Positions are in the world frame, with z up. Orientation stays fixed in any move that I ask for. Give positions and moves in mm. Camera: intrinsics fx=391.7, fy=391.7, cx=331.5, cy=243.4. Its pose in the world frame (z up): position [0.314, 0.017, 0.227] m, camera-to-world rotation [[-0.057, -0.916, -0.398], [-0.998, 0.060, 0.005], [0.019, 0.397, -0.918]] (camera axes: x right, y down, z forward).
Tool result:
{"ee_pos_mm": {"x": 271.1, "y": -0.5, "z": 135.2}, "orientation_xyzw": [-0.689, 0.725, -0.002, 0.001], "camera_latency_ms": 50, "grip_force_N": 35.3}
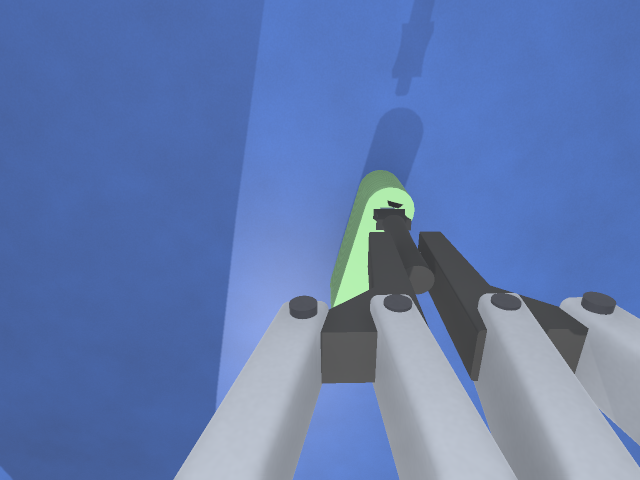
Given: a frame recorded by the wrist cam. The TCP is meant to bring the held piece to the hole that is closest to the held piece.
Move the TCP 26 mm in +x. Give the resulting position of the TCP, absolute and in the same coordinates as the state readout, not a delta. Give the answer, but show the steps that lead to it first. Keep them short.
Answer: Now at {"x": 271.1, "y": -0.5, "z": 135.2}
Move by {"x": 26.0, "y": 0.0, "z": 0.0}
x: 271.1 + 26.0 = 297.1
y: -0.5 + 0.0 = -0.5
z: 135.2 + 0.0 = 135.2
Answer: {"x": 297.1, "y": -0.5, "z": 135.2}

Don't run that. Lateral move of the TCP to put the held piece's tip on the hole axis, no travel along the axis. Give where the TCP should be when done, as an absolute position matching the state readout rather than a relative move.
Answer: {"x": 268.8, "y": -5.3, "z": 135.2}
